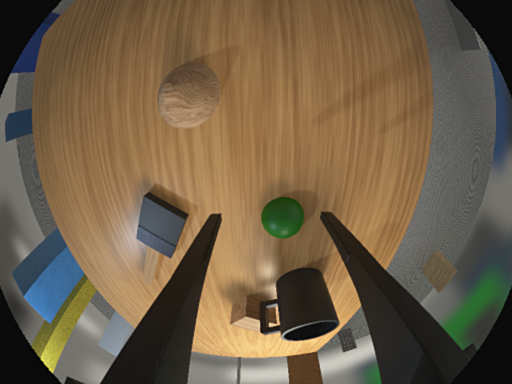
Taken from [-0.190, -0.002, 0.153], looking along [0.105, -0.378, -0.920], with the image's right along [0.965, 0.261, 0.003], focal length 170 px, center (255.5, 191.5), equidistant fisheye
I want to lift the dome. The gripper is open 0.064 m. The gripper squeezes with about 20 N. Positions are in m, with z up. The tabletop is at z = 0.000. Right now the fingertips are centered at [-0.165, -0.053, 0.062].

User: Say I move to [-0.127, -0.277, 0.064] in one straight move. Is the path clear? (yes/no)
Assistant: no

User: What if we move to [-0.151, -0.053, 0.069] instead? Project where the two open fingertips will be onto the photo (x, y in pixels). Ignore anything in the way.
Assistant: [242, 228] and [341, 224]

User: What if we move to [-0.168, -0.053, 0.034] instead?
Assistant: [223, 197] and [305, 196]

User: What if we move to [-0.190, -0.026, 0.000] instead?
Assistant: [213, 150] and [283, 149]

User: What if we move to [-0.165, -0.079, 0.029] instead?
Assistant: [223, 221] and [296, 220]

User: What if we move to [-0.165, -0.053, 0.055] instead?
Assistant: [223, 211] and [317, 209]

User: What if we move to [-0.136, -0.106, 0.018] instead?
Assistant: [248, 243] and [308, 241]

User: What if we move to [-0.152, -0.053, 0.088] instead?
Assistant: [237, 248] and [352, 241]

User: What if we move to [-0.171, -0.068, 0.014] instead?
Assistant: [221, 201] and [290, 201]
